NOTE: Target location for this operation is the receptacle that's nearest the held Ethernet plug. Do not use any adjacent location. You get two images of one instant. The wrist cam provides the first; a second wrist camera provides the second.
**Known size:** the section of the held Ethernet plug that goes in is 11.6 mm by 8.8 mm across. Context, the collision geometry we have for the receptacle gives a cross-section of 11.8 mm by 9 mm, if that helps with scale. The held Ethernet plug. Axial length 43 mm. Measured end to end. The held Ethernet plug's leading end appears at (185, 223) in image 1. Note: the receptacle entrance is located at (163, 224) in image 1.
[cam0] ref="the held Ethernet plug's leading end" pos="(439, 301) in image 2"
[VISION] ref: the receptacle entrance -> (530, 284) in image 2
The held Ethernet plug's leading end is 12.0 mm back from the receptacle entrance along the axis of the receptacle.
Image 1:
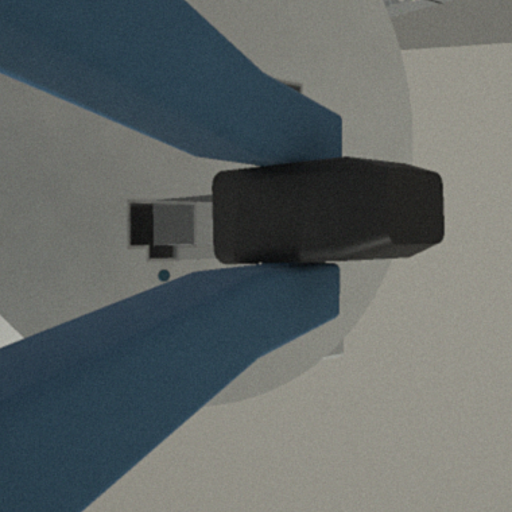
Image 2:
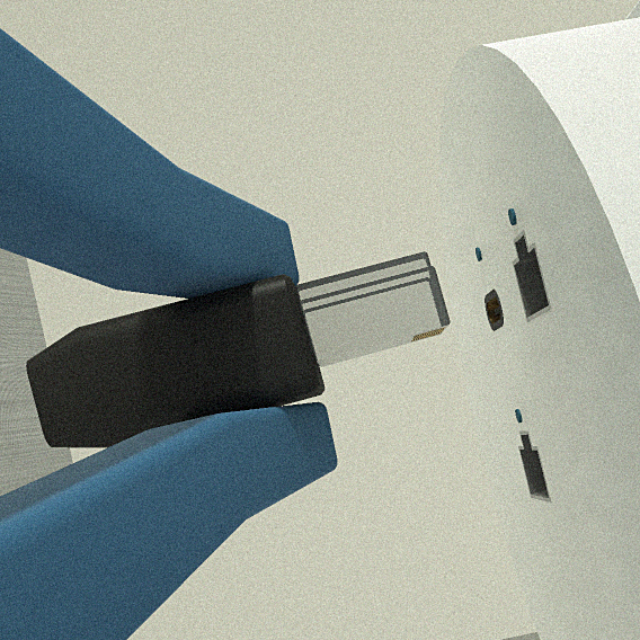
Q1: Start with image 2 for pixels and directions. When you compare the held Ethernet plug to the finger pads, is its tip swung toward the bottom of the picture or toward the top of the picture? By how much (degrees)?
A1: up, 4°

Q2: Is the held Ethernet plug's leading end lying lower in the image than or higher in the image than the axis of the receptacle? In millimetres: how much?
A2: higher, 0.4 mm

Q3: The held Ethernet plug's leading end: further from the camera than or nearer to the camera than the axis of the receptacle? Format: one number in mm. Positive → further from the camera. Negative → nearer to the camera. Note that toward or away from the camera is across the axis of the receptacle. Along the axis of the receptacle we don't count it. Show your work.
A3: Image 2: tip at (439, 301), receptacle at (530, 284)
Image 1: tip at (185, 223), receptacle at (163, 224)
Let g be the gap along the axis, d the offset away from image 2's camera, and s the offset downward in image 2
s ≈ -0.4 mm
In image 2 it looks 10.5 mm out along the axis: 0.97 g + 0.25 d = 10.5
In image 1 it looks 3.1 mm out along the axis: 0.57 g + 0.82 d + 0.1 s = 3.1
Solving: g = 12.0 mm, d = -4.5 mm
=> -4.5

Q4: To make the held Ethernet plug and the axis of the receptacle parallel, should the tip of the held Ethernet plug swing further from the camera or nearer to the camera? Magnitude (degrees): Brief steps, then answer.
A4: Tip at (439, 301)
30 mm back along its center line: (173, 372)
If it were straight, that would be at (168, 362)
The difference has a component of 1.7 px further from the camera
At about 1.05 px/mm, that's 1.7 / 1.05 = 1.6 mm
Its rear end leans asin(1.6 / 30) = 3° that way, so its tip points nearer to the camera
=> further, 3°

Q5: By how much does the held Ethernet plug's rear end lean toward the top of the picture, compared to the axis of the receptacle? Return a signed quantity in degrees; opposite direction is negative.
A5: -2

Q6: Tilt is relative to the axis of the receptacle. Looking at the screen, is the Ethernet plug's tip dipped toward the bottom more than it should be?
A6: No

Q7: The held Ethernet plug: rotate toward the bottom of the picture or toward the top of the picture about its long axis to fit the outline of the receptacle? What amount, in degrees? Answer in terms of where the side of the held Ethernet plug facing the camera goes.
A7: 0°

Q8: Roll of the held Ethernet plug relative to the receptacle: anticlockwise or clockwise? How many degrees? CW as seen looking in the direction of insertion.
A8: 0°
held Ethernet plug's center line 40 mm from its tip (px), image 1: (398, 208)
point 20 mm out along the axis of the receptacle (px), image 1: (244, 222)
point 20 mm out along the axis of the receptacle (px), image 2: (367, 321)
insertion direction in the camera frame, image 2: [0.95, -0.23, 0.20]
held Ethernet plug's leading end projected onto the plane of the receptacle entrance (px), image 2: (539, 278)
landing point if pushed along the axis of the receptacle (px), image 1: (138, 224)
